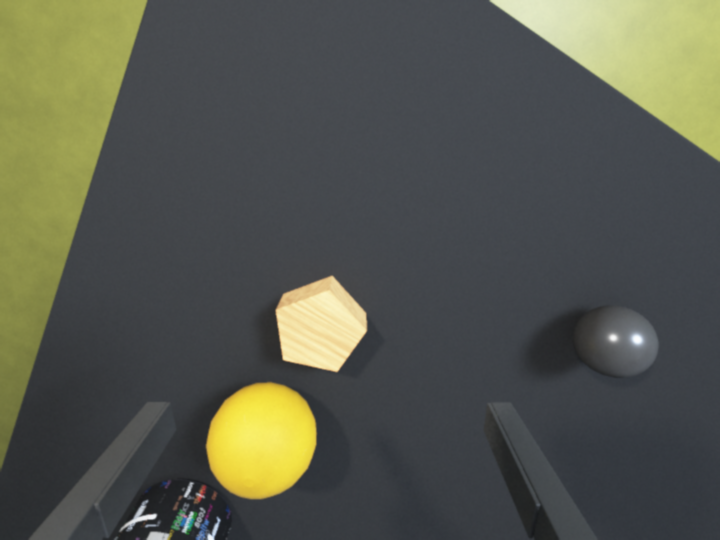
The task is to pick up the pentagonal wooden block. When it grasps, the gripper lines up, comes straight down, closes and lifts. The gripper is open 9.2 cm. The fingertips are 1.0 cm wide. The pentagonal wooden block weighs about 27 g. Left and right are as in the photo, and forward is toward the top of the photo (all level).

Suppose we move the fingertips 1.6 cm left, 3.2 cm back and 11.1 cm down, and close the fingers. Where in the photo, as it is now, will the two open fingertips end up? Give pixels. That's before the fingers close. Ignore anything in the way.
(242, 331) and (395, 331)

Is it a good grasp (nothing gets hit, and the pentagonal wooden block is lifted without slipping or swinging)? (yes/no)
yes

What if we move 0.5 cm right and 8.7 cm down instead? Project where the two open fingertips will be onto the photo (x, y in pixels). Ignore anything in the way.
(262, 297) and (441, 297)

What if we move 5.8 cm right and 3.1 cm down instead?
(367, 358) and (615, 359)
